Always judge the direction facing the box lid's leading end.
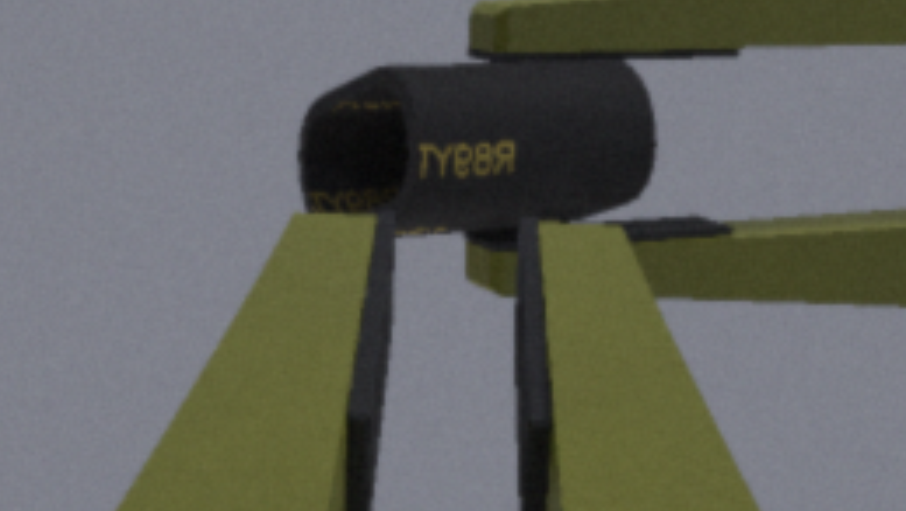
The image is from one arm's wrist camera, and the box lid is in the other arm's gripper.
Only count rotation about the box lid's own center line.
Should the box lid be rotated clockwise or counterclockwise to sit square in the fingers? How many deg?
Clockwise, 19°

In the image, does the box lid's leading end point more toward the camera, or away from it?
Toward
